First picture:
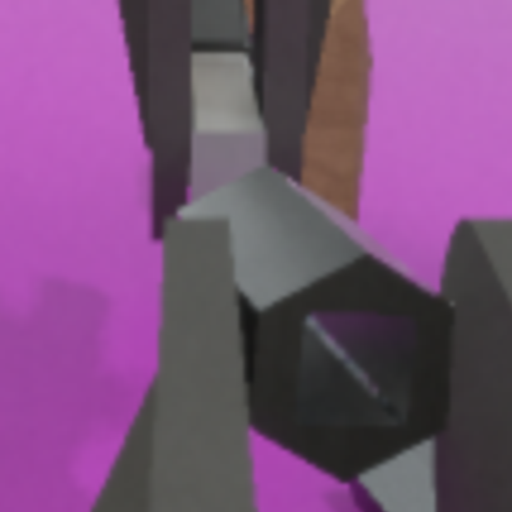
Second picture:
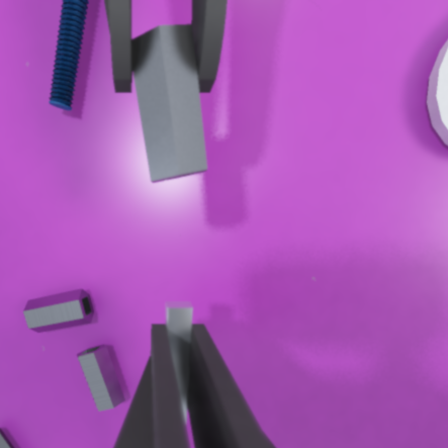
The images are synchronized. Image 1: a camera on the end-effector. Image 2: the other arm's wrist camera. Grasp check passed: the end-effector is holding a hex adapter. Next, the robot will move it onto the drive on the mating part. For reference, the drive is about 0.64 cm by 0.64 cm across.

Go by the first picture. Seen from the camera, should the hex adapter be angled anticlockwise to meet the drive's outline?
Yes
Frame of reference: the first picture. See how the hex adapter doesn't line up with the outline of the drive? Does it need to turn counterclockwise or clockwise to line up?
counterclockwise
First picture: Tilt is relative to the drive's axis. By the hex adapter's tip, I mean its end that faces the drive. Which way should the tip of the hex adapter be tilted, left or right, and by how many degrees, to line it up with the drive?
Right, 11 degrees
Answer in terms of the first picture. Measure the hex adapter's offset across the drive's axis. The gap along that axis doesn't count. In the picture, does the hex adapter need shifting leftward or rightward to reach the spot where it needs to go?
It needs shifting leftward.
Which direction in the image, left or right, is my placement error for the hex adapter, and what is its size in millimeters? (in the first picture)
Right, 1.2 mm
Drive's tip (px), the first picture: (228, 167)
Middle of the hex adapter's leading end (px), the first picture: (256, 261)
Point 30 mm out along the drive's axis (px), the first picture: (240, 266)
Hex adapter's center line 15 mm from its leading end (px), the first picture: (312, 322)
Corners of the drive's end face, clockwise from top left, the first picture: (190, 130), (266, 130), (265, 204), (190, 204)
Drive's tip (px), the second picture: (178, 304)
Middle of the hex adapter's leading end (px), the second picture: (178, 177)
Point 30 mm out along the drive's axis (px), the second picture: (184, 169)
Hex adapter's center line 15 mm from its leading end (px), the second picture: (167, 97)
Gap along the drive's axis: 28.4 mm
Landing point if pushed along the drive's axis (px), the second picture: (174, 304)
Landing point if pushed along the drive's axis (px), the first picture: (242, 168)
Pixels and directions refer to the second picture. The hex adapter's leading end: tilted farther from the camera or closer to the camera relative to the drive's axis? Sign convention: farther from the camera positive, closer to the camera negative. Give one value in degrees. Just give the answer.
2
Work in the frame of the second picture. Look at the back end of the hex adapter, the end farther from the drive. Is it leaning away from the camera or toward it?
Toward it
